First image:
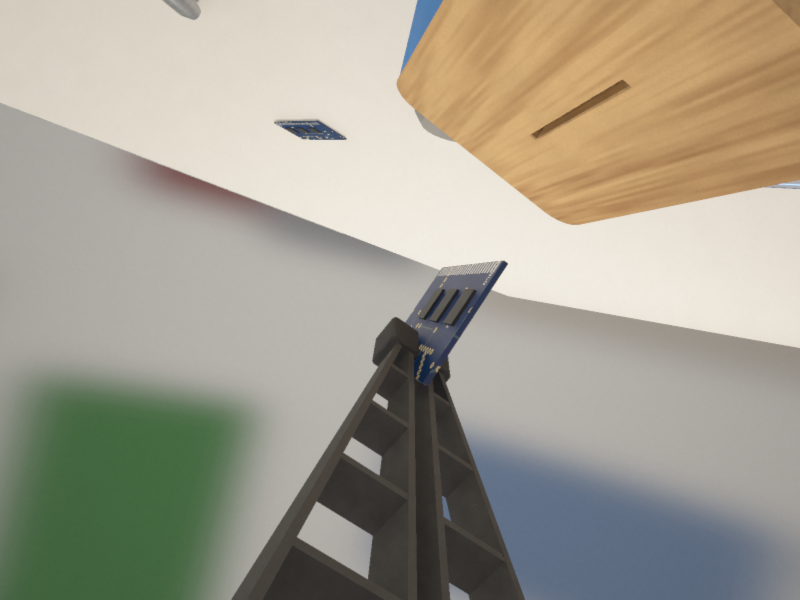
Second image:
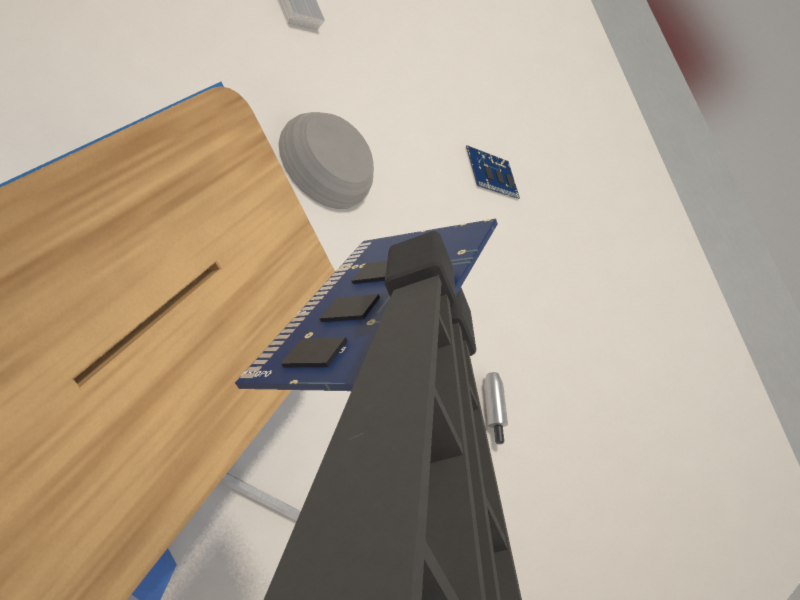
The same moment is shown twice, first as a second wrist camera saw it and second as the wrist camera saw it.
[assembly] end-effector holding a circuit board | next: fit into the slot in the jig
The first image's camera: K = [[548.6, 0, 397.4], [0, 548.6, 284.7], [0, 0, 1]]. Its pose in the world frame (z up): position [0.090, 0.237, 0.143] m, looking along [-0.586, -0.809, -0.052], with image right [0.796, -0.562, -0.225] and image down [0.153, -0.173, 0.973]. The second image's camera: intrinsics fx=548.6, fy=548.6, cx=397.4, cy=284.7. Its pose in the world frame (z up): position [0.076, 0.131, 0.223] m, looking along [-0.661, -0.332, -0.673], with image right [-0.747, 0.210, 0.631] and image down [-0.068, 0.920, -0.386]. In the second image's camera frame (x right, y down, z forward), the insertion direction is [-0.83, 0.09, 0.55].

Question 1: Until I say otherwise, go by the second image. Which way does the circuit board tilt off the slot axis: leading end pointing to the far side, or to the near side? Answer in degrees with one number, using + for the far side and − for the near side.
0

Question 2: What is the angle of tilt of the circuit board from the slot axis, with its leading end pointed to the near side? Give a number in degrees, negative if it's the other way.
0

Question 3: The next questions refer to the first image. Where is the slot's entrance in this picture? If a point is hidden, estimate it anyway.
(572, 114)

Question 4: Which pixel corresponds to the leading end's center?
(470, 265)

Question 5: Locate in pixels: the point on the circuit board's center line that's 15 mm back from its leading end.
(443, 305)

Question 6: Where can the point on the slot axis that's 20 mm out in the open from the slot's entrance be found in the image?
(539, 163)

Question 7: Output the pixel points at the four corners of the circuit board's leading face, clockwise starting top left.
(443, 266), (502, 259), (507, 263), (446, 269)

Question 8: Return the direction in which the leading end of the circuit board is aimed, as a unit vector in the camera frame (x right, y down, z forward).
[0.56, -0.82, 0.12]

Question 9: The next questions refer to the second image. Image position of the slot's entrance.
(156, 317)

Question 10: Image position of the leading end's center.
(309, 303)

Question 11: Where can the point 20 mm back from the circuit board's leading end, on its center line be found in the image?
(380, 297)

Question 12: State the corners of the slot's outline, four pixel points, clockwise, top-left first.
(74, 379), (216, 262), (220, 269), (80, 387)

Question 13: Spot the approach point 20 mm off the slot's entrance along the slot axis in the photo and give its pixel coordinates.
(200, 313)

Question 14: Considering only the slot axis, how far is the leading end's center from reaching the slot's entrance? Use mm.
60 mm

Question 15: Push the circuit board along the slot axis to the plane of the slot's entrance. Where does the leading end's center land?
(157, 318)

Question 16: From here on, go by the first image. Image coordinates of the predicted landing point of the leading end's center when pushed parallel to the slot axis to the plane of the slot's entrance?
(571, 113)
